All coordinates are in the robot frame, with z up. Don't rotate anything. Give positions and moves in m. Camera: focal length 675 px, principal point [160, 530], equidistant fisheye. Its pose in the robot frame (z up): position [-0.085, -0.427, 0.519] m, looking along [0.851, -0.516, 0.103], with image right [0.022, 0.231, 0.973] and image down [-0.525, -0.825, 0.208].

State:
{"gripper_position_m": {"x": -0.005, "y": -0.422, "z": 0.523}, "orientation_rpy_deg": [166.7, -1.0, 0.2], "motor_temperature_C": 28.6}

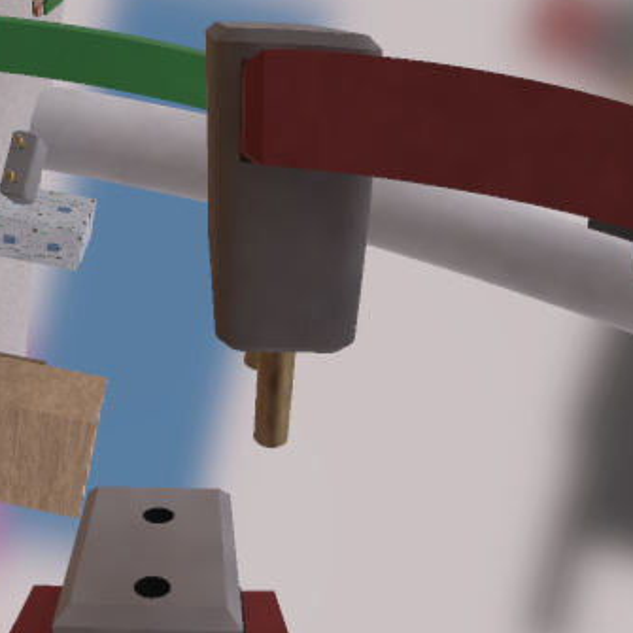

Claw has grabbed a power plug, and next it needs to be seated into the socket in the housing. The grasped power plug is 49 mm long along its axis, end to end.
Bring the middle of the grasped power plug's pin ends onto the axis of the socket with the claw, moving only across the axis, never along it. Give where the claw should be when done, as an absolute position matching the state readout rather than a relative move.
{"x": -0.010, "y": -0.425, "z": 0.509}
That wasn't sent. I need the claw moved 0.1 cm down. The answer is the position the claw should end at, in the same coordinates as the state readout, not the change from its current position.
{"x": -0.005, "y": -0.422, "z": 0.522}
